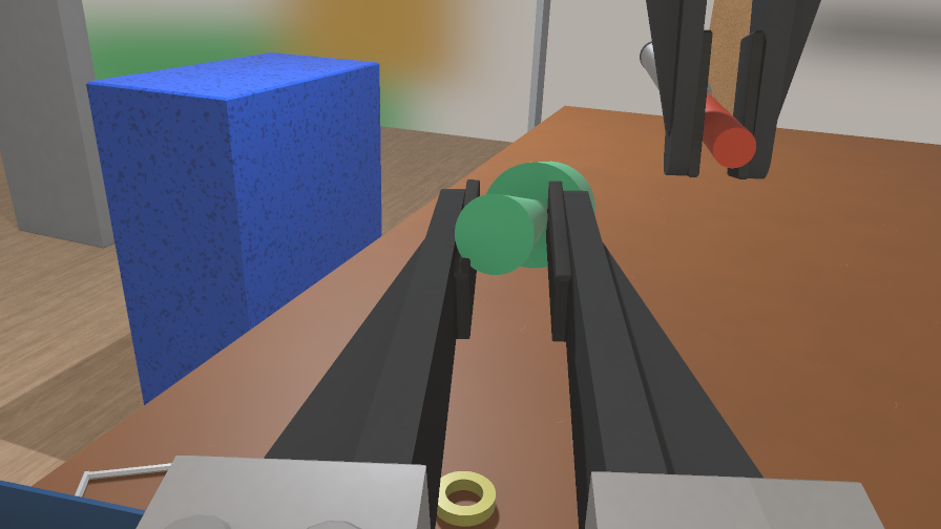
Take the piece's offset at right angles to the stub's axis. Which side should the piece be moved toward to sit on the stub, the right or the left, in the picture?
right

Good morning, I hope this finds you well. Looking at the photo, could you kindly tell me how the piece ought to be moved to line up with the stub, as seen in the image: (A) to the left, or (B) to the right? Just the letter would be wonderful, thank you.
B

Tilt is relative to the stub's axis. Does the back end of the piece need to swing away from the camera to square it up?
Yes

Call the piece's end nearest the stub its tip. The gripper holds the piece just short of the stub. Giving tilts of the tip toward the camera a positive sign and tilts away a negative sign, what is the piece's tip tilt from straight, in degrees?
-14.6°

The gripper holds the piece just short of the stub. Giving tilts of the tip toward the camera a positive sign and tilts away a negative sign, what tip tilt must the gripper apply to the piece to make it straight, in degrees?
+14.6°

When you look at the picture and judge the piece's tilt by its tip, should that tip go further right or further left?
The tip should go further left.

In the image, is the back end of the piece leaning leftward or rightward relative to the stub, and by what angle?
Leftward, 2.2°

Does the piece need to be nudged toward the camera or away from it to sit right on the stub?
Toward it

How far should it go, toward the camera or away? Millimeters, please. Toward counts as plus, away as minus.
+0.7 mm

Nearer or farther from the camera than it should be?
farther
